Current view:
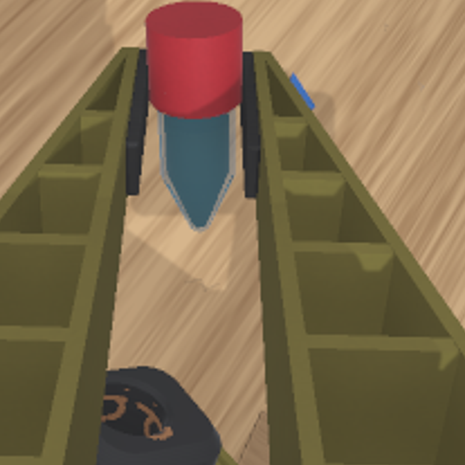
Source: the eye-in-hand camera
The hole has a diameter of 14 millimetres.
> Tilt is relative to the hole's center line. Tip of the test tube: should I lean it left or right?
Left.
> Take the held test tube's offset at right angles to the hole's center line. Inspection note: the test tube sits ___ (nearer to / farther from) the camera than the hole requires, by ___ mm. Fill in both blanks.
Farther from, 20 mm
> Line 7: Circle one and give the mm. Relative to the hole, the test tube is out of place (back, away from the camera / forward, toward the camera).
Back, away from the camera, 20 mm
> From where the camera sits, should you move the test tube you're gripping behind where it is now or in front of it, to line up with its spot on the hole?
In front
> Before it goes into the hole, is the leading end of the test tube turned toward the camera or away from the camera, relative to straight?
away
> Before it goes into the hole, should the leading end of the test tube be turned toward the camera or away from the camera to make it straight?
toward
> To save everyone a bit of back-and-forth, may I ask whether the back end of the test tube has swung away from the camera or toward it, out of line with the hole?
Toward
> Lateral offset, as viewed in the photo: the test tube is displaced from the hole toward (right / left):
Right
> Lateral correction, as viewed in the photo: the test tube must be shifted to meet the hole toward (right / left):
Left
